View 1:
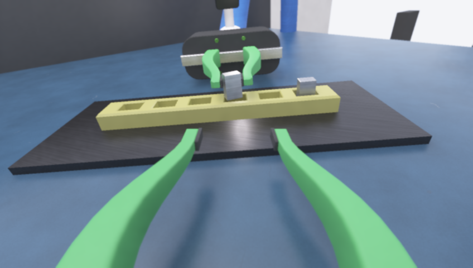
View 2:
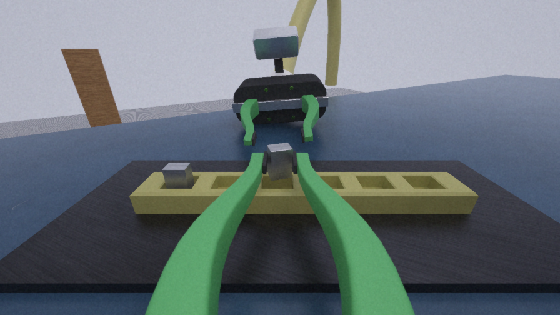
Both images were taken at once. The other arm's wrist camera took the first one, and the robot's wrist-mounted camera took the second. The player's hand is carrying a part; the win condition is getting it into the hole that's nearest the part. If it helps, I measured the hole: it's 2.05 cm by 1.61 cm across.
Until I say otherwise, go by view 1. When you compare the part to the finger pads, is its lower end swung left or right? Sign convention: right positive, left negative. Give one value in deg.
1

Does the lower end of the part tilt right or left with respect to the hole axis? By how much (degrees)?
Right, 1 degree

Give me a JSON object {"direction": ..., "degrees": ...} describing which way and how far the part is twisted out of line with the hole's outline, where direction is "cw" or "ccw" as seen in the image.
{"direction": "ccw", "degrees": 17}

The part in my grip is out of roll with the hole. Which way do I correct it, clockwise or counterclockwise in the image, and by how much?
Clockwise, by 17°.

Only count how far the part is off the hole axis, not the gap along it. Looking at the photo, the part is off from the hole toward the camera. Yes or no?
Yes

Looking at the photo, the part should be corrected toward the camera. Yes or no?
No

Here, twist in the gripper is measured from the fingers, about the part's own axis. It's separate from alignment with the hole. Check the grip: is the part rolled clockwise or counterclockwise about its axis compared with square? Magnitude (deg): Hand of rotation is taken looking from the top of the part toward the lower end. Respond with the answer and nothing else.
Counterclockwise, 17 degrees

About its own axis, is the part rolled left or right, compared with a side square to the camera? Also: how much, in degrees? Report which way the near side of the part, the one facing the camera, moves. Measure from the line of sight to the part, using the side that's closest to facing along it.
Can't tell exactly from this view: somewhere between 2 degrees right and 32 degrees right. A closer look or another angle would help.

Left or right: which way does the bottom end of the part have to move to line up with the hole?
Right

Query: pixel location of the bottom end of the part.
(233, 97)

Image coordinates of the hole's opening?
(235, 97)

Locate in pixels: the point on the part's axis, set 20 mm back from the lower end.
(231, 75)

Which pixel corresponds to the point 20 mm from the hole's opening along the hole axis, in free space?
(233, 76)

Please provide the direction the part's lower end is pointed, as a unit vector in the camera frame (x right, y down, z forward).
[0.09, 0.87, 0.48]

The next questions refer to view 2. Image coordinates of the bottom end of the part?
(279, 175)

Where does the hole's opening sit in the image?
(277, 181)

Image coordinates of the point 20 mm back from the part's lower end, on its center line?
(279, 149)

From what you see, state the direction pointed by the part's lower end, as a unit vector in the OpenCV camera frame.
[-0.01, 0.88, 0.48]

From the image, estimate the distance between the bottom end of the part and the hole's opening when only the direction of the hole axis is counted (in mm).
2 mm

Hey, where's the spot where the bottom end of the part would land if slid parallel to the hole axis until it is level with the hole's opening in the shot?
(279, 178)

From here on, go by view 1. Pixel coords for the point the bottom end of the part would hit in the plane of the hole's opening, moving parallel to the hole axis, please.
(233, 99)
